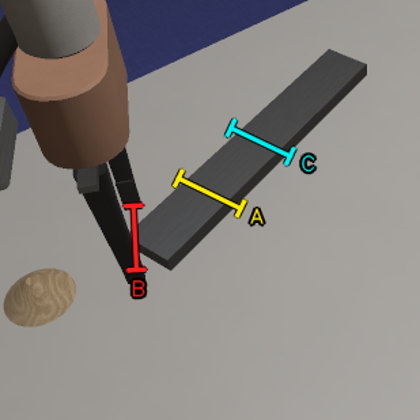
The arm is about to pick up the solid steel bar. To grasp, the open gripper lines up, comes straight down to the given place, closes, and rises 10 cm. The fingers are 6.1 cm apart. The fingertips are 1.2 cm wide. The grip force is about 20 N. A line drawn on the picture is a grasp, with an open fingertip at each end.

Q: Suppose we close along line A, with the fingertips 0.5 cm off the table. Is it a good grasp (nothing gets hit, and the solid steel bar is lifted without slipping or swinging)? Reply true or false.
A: false
